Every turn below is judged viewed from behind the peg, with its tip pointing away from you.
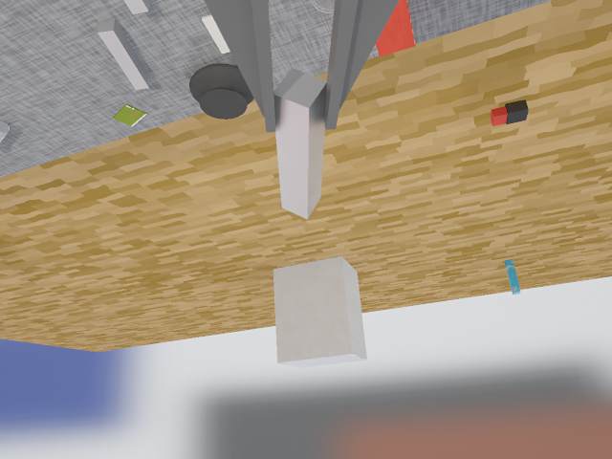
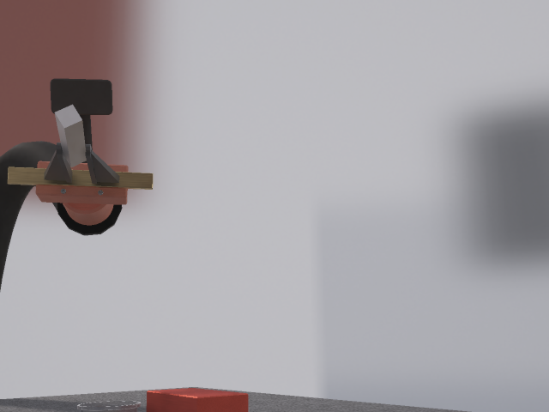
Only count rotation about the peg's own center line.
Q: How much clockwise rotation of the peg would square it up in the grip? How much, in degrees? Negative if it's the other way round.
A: -32
